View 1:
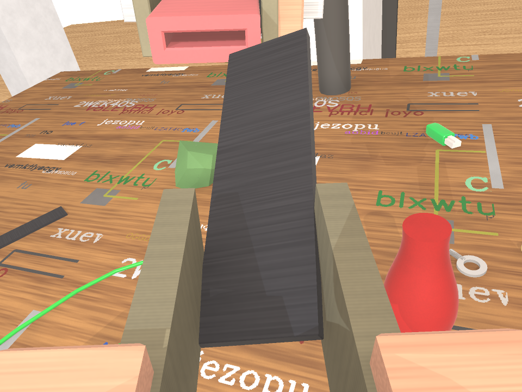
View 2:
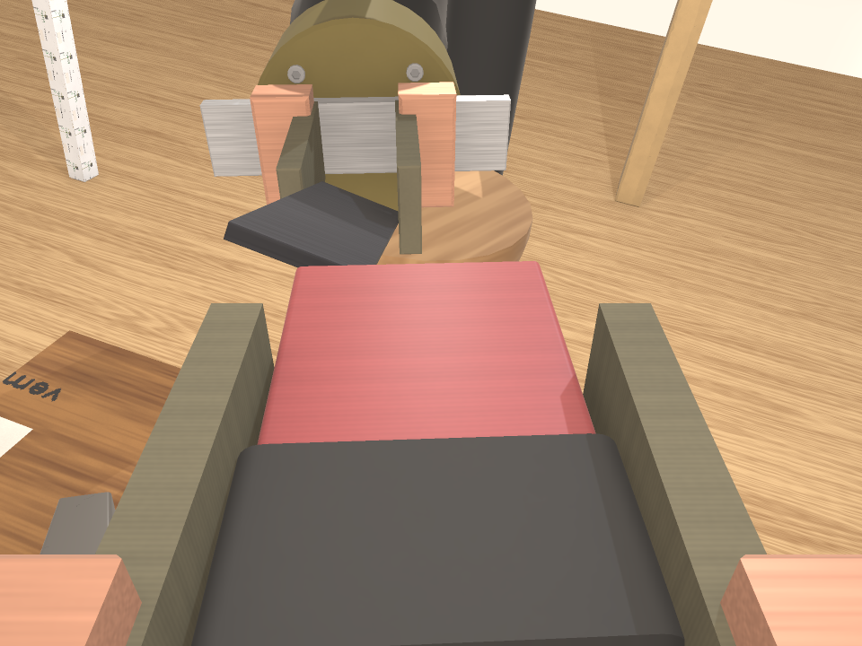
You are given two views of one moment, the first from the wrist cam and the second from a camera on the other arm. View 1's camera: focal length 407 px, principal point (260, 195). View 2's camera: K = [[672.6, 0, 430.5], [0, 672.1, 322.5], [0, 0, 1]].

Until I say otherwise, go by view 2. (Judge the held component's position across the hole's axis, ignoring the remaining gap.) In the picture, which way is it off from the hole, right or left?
left
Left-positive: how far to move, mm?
-18.8 mm
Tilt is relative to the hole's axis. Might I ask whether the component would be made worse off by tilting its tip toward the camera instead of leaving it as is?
Yes
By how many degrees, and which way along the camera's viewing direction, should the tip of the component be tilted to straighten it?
19° away from the camera
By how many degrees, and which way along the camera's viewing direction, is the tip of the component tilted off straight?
19° toward the camera
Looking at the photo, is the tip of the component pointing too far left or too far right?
It's pointing too far left.
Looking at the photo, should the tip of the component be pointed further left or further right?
It should be pointed further right.
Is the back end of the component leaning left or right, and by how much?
Right, 7°
